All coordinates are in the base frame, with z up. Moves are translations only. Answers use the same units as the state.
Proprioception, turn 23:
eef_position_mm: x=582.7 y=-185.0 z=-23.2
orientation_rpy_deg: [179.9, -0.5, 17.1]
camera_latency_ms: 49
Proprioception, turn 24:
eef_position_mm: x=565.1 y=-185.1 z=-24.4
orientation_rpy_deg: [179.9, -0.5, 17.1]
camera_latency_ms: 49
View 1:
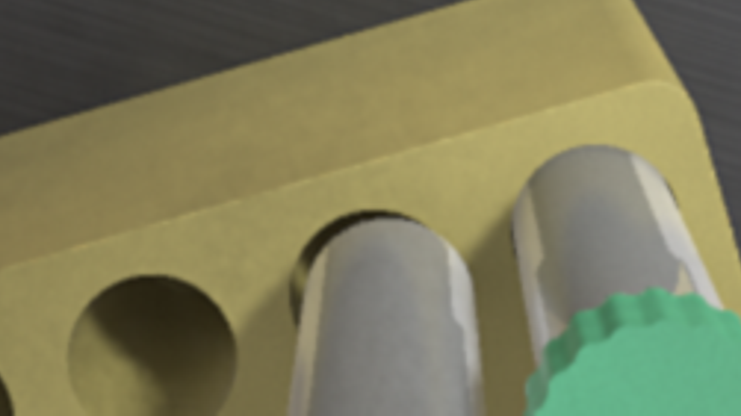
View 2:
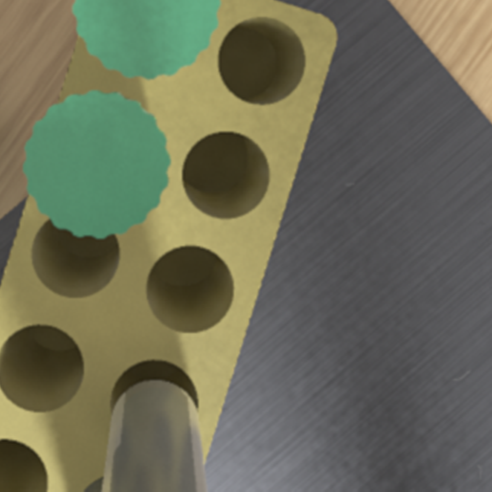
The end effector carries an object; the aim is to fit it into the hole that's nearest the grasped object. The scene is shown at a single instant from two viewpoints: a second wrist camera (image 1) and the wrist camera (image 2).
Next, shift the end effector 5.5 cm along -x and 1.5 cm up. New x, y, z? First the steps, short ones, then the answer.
Now at x=565.1 y=-185.1 z=-24.4
Move by x=-55.0 y=0.0 z=15.0
x: 565.1 - 55.0 = 510.1
y: -185.1 + 0.0 = -185.1
z: -24.4 + 15.0 = -9.4
So: x=510.1 y=-185.1 z=-9.4
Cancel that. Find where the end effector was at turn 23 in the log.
x=582.7 y=-185.0 z=-23.2
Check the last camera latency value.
49 ms
